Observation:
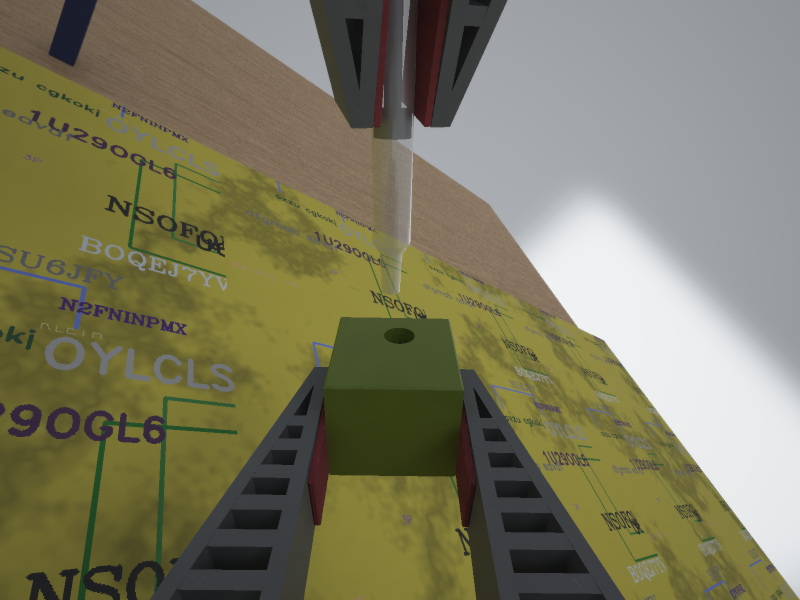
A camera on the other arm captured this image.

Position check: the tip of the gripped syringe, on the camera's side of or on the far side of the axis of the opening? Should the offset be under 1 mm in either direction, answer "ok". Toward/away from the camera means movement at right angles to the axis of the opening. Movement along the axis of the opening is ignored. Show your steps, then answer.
Tip at [390, 290], opening at [399, 335]
Gap along the axis ≈ 15.1 mm
Pushed straight in, it lands at [390, 339]
Its miss has a component of 4.5 px towards the camera
Scale that way ≈ 1.86 px/mm
Offset = 4.5 / 1.86 = 2.4 mm
=> camera's side
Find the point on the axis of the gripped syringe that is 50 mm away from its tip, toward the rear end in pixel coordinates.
[393, 79]
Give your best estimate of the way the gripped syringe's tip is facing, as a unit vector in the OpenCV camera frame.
[-0.02, 0.89, 0.45]
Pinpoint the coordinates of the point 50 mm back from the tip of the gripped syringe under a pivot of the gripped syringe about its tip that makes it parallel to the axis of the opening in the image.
[393, 79]
